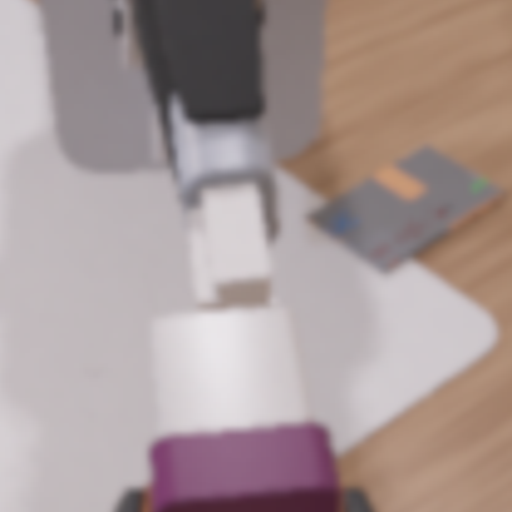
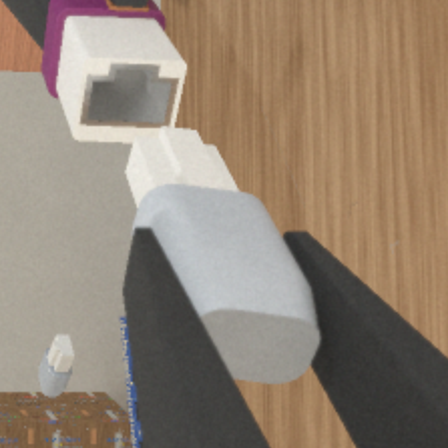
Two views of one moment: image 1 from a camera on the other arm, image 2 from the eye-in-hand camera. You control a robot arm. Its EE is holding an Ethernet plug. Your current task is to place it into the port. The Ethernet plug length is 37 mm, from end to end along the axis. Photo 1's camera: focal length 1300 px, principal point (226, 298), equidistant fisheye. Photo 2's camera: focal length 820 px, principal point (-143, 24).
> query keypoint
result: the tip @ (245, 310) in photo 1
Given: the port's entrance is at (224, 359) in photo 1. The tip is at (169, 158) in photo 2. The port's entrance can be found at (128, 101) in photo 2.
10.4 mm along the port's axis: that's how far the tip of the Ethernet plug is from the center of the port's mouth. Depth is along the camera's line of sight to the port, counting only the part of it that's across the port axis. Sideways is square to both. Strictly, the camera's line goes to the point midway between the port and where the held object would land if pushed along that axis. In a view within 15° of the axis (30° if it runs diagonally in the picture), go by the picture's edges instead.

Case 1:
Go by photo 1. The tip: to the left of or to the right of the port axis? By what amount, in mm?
right, 3.2 mm
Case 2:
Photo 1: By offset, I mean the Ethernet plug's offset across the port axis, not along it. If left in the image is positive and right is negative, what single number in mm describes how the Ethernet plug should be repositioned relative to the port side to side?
+3.2 mm
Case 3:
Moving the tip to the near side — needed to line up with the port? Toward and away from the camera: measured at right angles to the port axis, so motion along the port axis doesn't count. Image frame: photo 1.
yes
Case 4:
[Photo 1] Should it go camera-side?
Yes.
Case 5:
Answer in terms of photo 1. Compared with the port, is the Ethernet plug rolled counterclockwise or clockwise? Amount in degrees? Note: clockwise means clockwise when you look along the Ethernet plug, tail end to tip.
clockwise, 4 deg
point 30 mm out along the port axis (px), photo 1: (200, 175)
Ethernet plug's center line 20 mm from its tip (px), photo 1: (228, 188)
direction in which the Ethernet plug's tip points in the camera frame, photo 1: [0.10, 0.77, -0.62]
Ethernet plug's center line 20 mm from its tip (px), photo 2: (207, 246)
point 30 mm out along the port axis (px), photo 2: (188, 220)
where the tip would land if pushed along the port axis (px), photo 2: (150, 121)
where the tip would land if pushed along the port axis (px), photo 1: (255, 379)
